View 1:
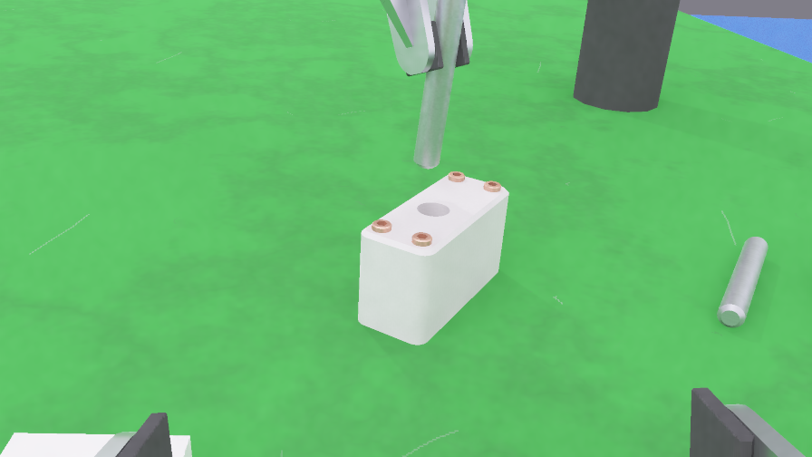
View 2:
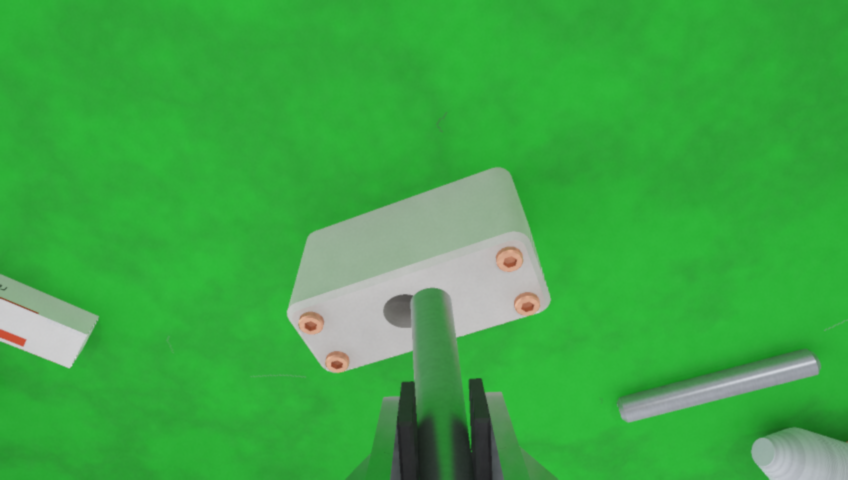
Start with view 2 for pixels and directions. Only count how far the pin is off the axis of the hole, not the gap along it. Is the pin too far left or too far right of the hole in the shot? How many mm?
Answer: Right, 5.6 mm

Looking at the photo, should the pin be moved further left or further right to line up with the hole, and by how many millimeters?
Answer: Further left, 5.6 mm

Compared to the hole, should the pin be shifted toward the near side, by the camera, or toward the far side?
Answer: Toward the far side, 12.0 mm.

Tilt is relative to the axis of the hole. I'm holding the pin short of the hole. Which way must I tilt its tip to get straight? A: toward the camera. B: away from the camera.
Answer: B

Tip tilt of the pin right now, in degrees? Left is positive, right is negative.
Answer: +2.3°

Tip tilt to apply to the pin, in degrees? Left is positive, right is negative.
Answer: -2.3°

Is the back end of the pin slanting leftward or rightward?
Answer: It slants rightward.
